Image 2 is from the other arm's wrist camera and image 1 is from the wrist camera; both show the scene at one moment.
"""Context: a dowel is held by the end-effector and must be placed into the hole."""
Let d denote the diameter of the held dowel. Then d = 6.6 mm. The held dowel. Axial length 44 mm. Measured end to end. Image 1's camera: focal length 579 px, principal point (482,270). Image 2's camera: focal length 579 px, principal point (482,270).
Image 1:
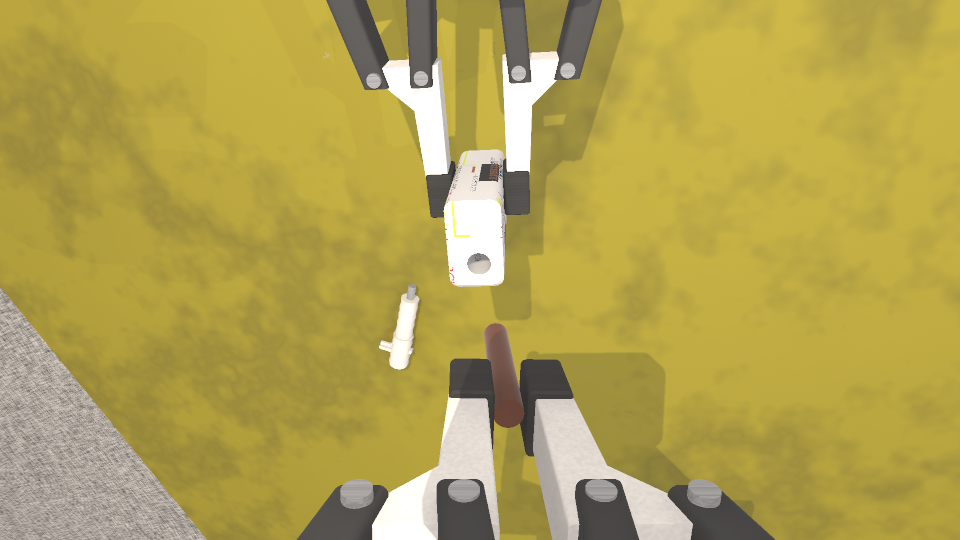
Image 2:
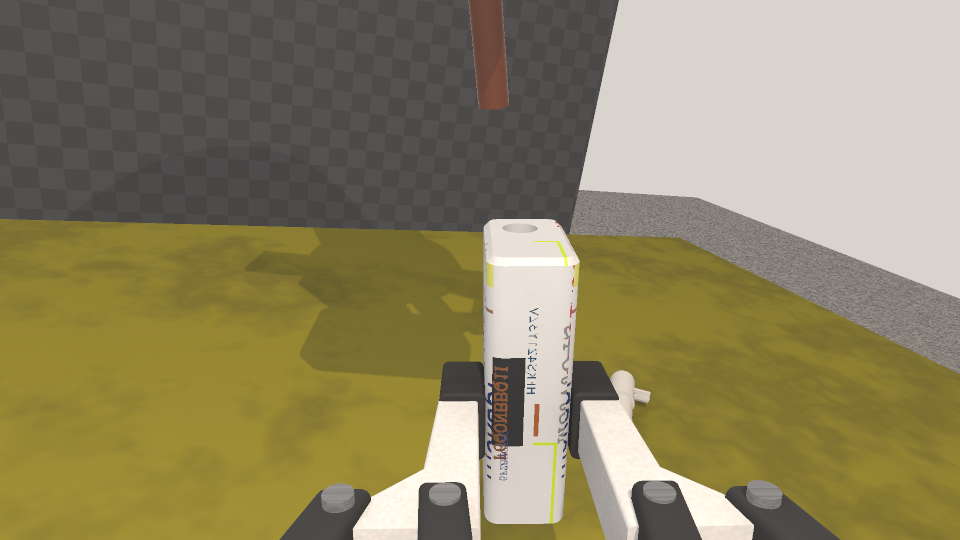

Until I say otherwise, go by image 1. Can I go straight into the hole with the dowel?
Not yet. Tilt the dowel's tail end 4° left and 11° away from the camera, pivoting on its tip. Shift the dowel 6.8 mm left and 9.7 mm toward the camera. Then slide it straight in.
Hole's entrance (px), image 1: (479,263)
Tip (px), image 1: (495,334)
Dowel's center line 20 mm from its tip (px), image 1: (500,364)
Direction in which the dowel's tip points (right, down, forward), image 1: [-0.04, -0.27, 0.96]
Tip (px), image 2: (493,105)
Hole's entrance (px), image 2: (519,228)
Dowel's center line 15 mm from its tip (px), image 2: (487,31)
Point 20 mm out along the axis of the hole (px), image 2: (522,132)
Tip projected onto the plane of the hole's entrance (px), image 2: (492,215)
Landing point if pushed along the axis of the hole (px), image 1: (498,293)

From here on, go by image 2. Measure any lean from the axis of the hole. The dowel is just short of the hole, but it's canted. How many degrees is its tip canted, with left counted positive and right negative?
-5°

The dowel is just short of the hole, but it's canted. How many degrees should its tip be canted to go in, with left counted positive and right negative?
+5°
